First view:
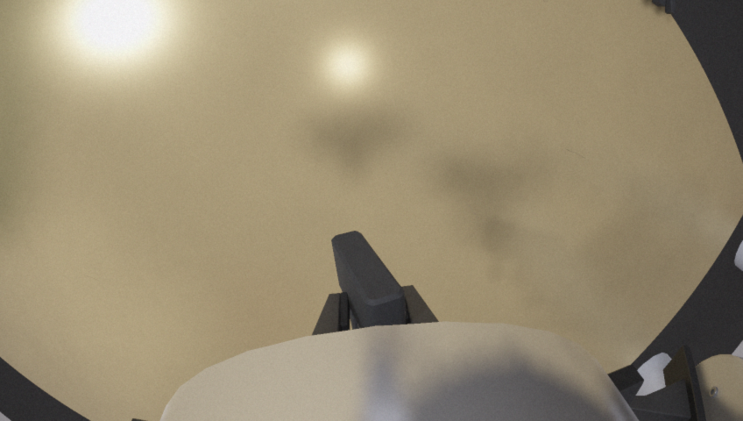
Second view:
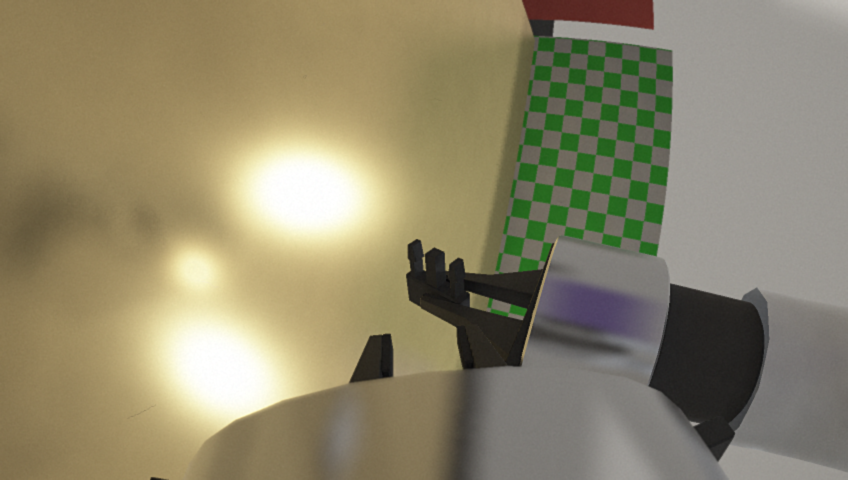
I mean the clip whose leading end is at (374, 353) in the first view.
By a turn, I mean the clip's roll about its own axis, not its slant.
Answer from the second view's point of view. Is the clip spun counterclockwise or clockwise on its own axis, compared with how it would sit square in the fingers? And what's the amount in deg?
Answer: Clockwise, 16°
